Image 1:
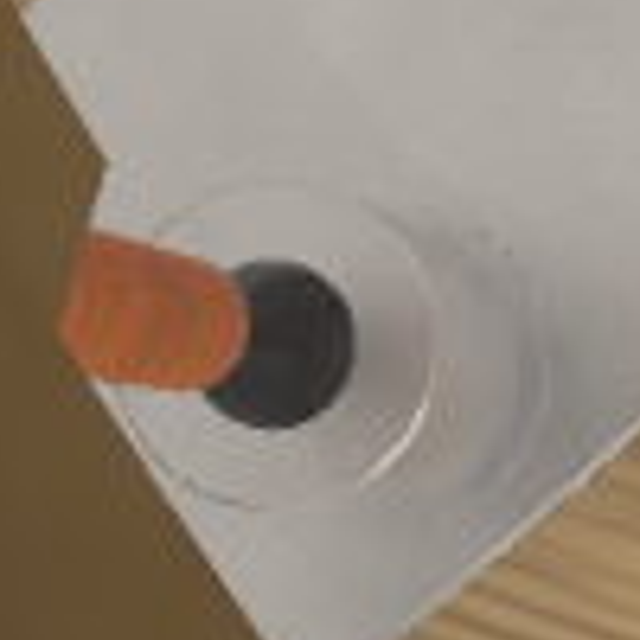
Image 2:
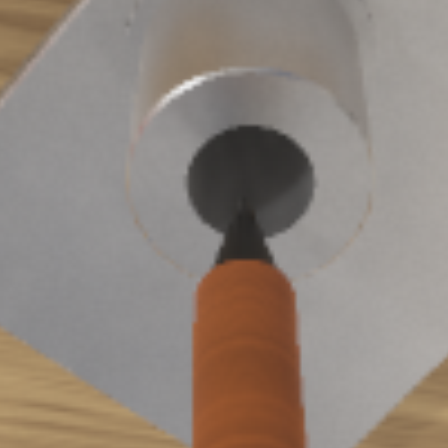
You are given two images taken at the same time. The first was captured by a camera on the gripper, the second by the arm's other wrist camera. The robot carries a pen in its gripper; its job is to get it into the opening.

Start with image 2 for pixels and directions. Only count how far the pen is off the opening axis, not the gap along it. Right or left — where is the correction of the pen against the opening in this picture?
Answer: Right

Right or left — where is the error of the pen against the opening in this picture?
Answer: Left
